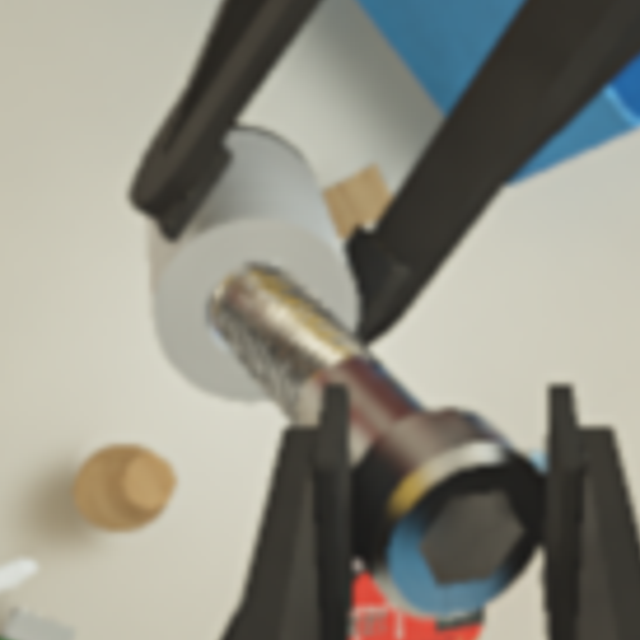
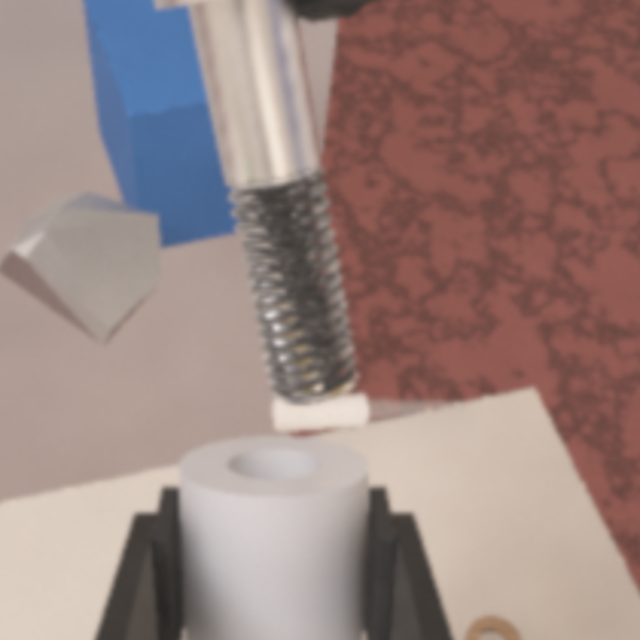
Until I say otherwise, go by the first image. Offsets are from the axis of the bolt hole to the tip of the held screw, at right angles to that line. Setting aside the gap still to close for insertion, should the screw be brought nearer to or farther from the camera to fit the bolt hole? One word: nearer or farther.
farther
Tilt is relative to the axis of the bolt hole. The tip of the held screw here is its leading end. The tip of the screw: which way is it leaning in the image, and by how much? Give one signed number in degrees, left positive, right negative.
15°
